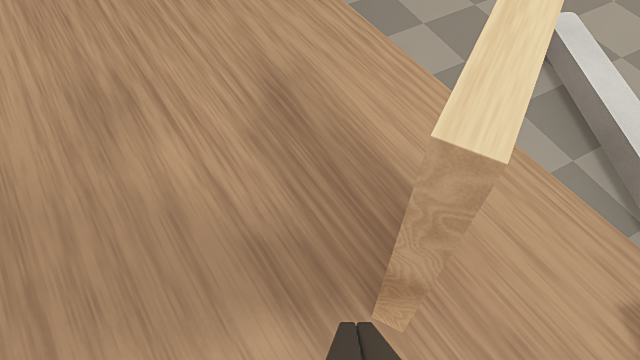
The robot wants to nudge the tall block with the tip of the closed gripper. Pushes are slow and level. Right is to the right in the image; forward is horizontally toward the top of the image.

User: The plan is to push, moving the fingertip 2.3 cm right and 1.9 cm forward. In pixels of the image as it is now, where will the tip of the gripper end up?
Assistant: (416, 281)

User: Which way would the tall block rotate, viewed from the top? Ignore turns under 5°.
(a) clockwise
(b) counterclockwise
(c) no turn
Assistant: b
